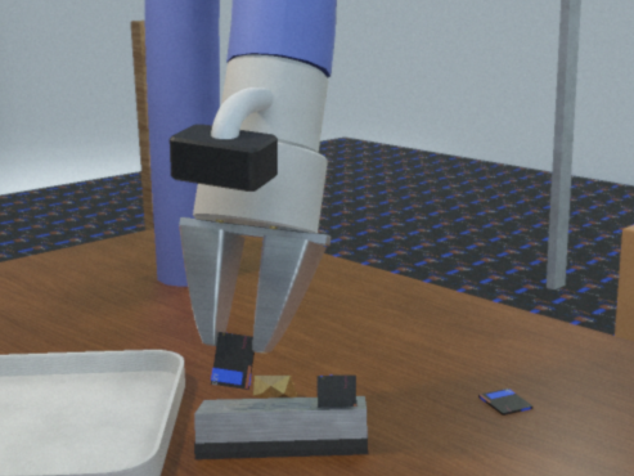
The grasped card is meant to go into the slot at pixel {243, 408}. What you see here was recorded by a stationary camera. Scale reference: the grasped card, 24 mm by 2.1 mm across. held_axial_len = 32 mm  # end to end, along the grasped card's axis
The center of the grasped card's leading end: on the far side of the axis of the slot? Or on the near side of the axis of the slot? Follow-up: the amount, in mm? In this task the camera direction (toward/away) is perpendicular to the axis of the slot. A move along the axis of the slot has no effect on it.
Can't tell exactly from this view: somewhere between 18 mm to the near side and 1 mm to the near side. A closer look or another angle would help.
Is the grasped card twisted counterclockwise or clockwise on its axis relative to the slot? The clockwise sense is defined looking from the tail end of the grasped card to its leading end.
Clockwise
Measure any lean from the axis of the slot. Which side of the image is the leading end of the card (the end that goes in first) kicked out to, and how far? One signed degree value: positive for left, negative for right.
9°
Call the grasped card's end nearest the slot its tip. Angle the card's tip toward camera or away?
away
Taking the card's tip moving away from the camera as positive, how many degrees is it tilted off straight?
-6°
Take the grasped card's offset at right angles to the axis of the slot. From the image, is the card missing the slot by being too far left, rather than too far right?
Yes
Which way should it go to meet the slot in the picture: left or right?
Right
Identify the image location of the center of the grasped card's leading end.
(229, 387)
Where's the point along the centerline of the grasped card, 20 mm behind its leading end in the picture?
(234, 354)
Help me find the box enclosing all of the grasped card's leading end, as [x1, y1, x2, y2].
[210, 384, 249, 389]
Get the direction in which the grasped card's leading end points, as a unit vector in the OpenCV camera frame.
[-0.13, 0.99, -0.08]
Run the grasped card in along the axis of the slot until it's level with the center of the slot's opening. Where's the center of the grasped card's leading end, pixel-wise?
(230, 410)
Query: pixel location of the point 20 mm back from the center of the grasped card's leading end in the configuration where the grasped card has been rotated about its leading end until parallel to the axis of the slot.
(229, 354)
